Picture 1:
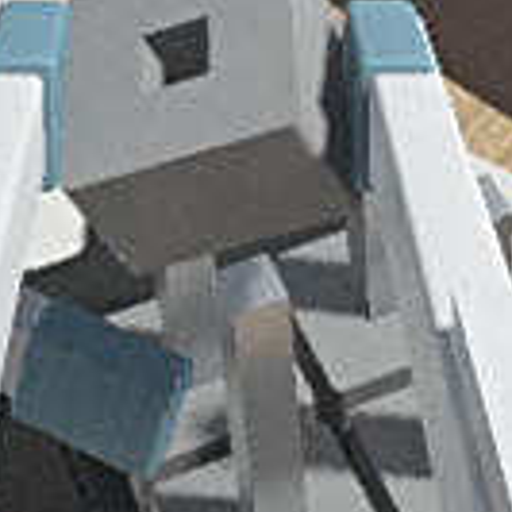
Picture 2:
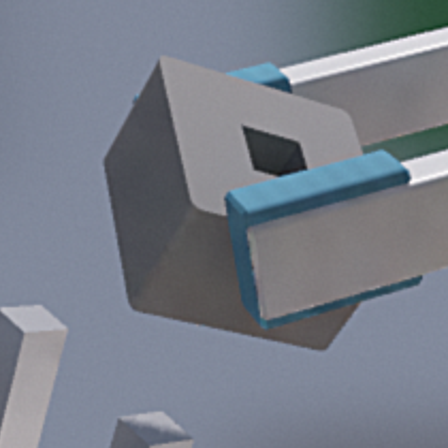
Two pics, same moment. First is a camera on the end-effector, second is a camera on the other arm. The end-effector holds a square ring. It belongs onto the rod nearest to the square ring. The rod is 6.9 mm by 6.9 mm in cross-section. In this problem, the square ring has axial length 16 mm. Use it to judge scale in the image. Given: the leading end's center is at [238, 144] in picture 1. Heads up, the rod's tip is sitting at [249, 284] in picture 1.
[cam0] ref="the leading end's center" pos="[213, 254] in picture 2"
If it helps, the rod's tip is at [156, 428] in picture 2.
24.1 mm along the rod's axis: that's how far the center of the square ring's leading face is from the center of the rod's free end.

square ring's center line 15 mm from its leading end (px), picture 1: [180, 62]
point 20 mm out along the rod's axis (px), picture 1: [237, 163]
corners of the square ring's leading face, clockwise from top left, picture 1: [130, 83], [341, 17], [362, 213], [129, 279]
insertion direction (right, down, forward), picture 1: [0.08, 0.81, 0.58]
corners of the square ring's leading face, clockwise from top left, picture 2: [100, 156], [286, 205], [328, 354], [128, 311]
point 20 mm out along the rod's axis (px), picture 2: [197, 285]
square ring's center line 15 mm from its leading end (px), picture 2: [271, 164]
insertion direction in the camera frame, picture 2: [-0.29, 0.88, 0.38]
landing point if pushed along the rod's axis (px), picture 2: [162, 427]
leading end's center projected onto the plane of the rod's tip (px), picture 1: [253, 291]
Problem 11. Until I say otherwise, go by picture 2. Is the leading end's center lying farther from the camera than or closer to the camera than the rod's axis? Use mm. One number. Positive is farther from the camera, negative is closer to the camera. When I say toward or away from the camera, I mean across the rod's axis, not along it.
0.8
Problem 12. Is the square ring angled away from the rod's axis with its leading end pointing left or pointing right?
left
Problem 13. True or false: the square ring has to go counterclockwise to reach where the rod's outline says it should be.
True.
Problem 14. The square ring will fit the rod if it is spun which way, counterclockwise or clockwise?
counterclockwise
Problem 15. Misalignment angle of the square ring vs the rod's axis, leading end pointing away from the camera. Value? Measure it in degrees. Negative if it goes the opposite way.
16
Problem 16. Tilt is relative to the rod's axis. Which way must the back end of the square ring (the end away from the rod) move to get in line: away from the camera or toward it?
Away from the camera
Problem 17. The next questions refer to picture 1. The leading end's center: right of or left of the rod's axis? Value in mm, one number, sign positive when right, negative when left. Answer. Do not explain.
0.4
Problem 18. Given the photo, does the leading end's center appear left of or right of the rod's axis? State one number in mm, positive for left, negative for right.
-0.4
